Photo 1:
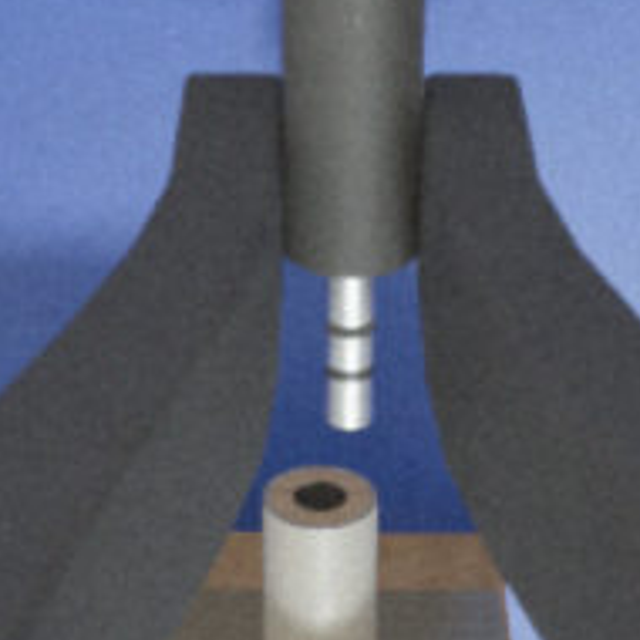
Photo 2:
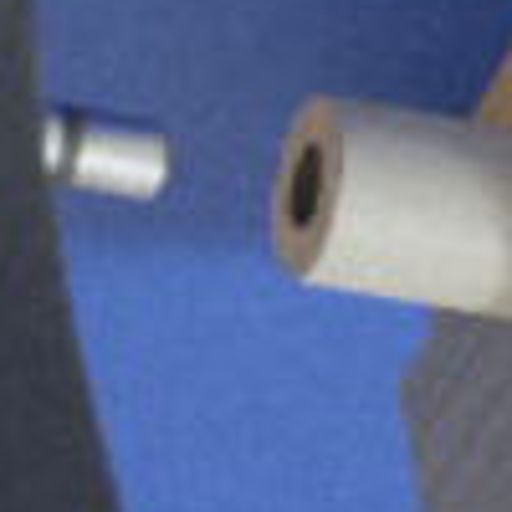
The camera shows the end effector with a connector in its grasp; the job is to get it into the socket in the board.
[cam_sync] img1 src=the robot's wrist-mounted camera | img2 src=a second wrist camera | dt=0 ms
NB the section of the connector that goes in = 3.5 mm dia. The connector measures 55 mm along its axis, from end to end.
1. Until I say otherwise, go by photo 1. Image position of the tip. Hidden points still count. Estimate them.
[348, 421]

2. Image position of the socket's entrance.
[320, 497]

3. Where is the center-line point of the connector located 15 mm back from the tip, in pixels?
[350, 234]

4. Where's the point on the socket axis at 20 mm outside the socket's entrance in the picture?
[320, 256]

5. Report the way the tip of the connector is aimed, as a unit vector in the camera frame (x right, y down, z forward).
[0.01, 0.91, 0.42]

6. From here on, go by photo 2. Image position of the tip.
[162, 162]

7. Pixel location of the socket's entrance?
[307, 186]

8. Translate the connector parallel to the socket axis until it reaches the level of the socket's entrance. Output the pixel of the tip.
[329, 191]

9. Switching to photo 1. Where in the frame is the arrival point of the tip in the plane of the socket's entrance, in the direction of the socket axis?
[347, 512]

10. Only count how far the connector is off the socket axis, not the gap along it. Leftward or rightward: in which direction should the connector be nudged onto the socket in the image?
Leftward

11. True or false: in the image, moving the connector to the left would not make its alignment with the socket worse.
True
